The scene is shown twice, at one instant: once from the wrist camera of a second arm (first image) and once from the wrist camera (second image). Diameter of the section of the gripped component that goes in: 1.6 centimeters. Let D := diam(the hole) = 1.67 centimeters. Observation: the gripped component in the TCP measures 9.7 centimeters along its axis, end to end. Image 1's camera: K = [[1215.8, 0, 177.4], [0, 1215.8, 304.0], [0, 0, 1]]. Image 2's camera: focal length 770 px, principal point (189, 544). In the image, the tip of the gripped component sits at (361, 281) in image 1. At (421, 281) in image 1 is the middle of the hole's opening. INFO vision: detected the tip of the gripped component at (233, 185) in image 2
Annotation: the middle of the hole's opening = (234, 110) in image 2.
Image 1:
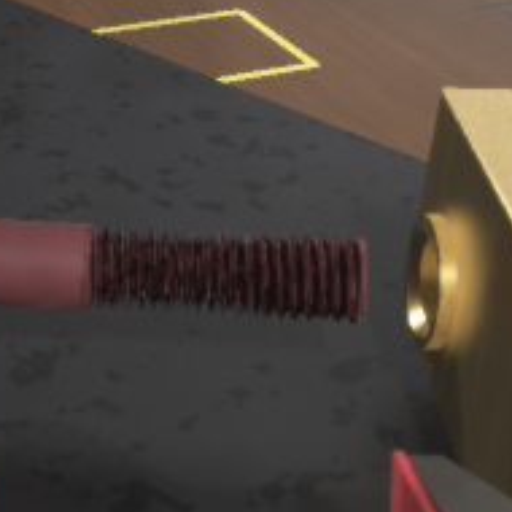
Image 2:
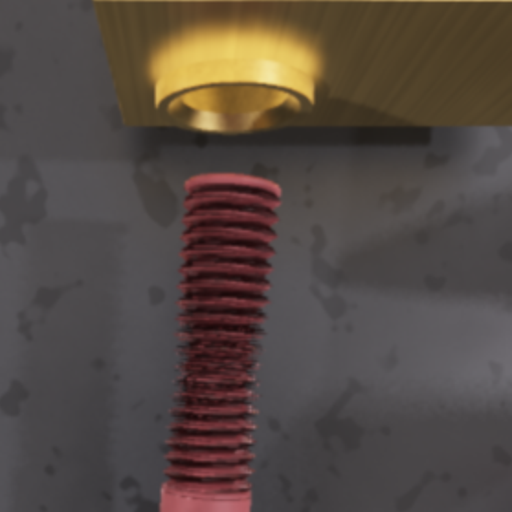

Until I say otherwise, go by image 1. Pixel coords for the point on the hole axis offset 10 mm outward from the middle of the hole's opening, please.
(367, 280)
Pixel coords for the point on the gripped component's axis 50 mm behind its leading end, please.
(86, 266)
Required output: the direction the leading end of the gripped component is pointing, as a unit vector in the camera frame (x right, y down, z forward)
[1.00, 0.05, 0.00]
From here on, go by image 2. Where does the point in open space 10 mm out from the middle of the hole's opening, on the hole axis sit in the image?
(233, 178)
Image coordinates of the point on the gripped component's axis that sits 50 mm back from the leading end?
(206, 493)
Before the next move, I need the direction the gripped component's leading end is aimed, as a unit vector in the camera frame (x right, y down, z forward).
[0.08, -0.97, -0.22]
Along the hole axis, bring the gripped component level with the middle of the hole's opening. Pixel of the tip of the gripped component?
(234, 110)
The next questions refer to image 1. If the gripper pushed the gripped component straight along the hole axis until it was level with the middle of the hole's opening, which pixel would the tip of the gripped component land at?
(421, 281)
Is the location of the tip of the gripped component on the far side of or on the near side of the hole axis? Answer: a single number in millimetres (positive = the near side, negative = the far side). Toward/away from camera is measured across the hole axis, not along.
0
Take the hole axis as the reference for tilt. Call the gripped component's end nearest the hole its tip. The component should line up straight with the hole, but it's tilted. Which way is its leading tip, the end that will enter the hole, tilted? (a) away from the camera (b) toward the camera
b
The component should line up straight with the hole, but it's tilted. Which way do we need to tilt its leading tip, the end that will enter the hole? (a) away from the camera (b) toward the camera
a
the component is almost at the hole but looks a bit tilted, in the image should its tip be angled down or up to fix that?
its tip should be angled up.
